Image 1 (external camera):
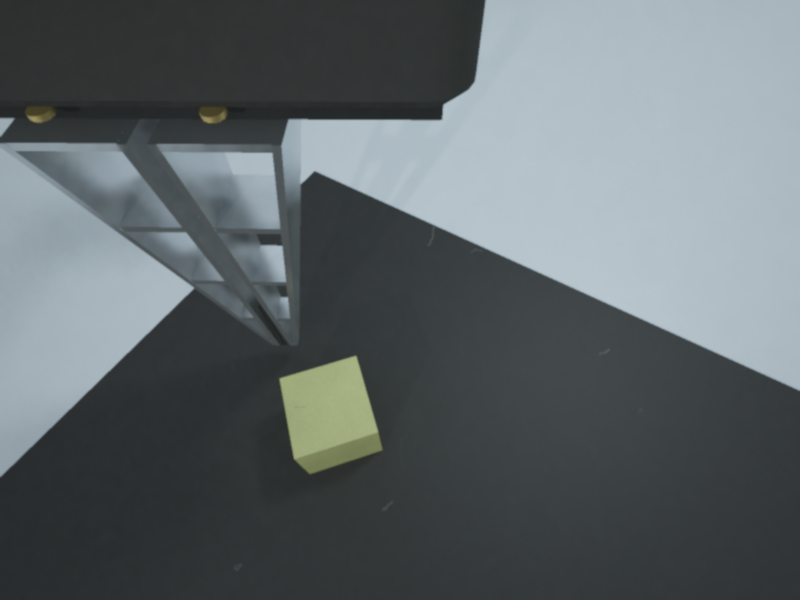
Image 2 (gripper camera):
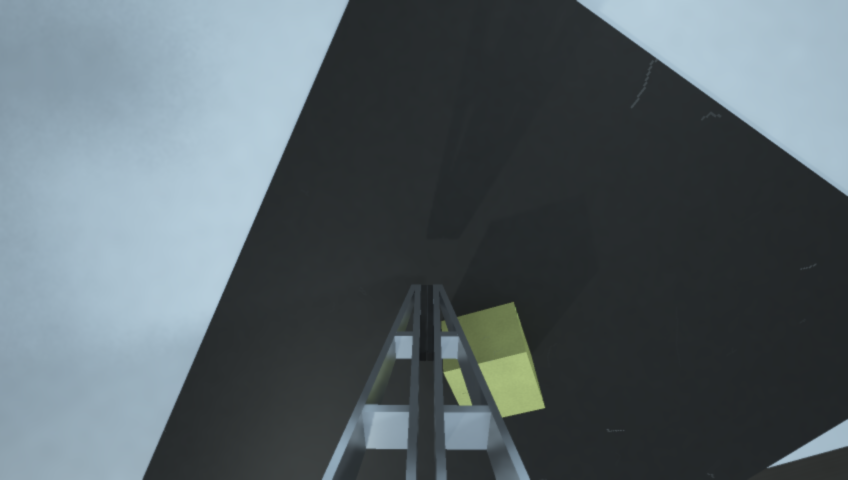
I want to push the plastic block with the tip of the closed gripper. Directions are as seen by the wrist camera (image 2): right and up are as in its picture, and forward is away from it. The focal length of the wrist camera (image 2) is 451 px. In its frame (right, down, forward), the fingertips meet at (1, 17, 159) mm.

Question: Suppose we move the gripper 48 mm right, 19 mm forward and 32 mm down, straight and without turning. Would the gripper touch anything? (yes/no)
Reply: yes
